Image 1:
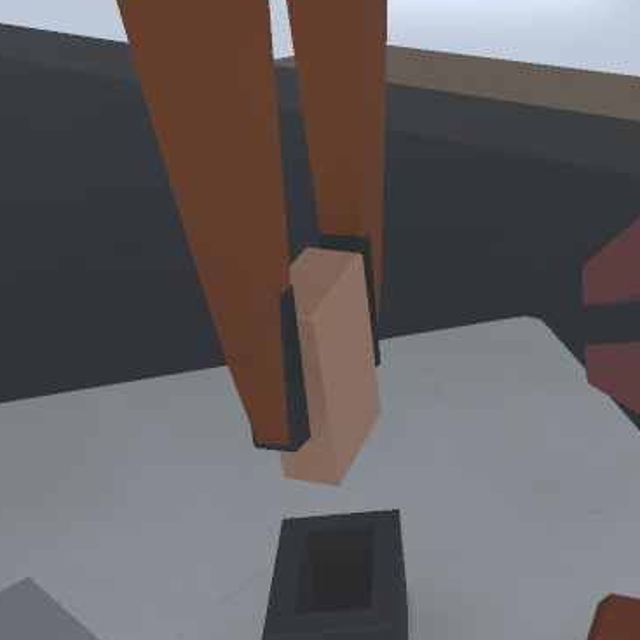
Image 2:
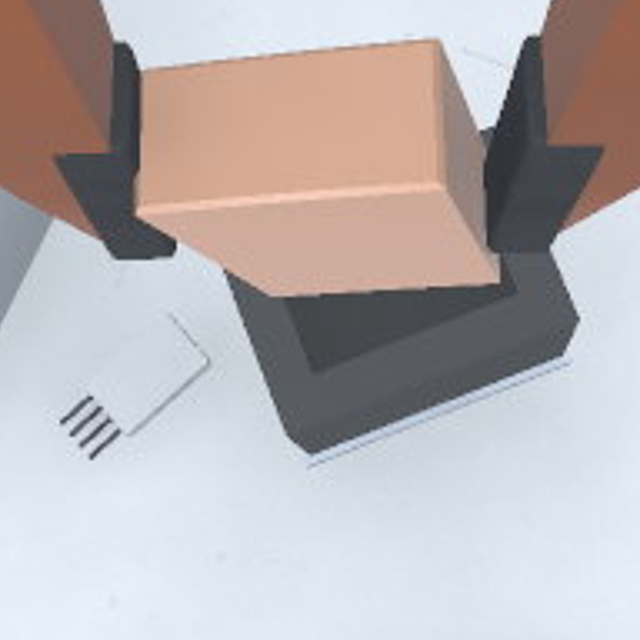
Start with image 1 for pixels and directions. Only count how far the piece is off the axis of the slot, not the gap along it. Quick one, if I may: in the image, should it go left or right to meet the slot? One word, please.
left
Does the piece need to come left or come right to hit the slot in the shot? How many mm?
Left, 3.3 mm
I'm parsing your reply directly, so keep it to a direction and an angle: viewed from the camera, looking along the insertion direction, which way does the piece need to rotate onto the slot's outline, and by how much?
counterclockwise 20°
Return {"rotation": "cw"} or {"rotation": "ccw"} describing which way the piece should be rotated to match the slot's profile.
{"rotation": "ccw"}
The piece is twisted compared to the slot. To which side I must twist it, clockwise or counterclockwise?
Counterclockwise
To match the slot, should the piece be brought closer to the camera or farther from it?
Farther
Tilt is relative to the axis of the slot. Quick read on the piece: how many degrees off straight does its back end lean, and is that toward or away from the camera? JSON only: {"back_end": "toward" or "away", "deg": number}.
{"back_end": "toward", "deg": 8}
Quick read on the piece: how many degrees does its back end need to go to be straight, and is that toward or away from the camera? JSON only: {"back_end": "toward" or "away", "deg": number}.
{"back_end": "away", "deg": 8}
